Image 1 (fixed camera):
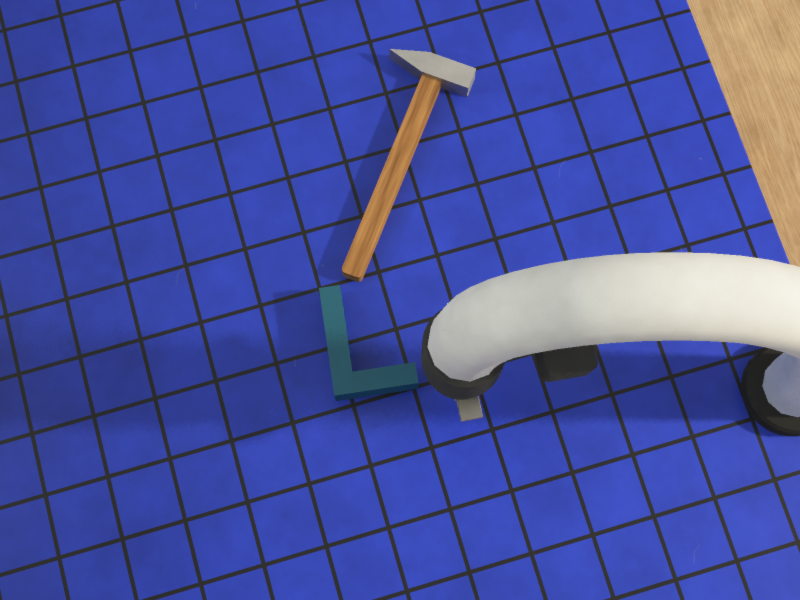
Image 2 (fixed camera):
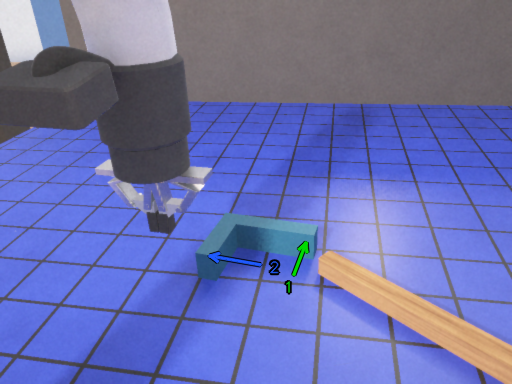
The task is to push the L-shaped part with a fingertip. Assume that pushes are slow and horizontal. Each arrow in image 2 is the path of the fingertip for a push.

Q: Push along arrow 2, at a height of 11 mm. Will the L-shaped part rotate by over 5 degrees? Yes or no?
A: Yes
